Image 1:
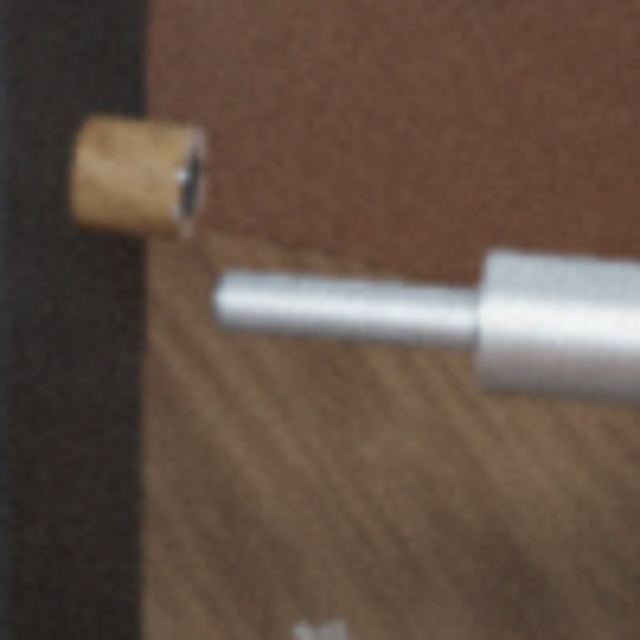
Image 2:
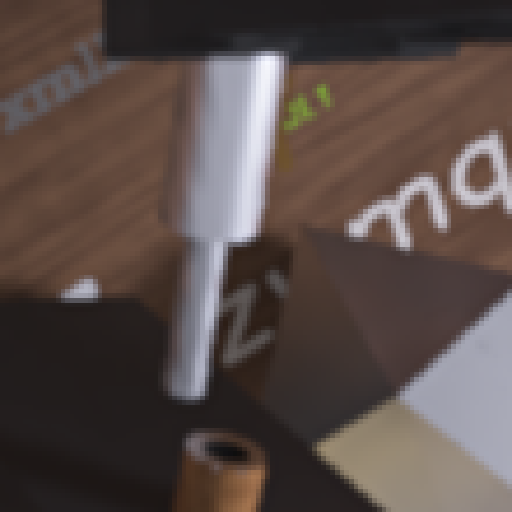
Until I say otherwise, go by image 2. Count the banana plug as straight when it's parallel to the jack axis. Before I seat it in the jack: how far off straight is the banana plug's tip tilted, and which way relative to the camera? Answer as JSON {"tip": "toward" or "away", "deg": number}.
{"tip": "away", "deg": 3}
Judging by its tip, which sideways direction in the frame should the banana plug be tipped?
Left
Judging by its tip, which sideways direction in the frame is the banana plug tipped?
Right
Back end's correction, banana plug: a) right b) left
a
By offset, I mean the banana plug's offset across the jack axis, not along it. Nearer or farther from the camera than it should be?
farther
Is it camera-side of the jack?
No.
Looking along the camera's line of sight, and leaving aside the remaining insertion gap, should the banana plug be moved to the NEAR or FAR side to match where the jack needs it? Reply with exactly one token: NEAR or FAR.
NEAR
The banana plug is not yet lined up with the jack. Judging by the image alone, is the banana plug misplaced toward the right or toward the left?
Toward the left
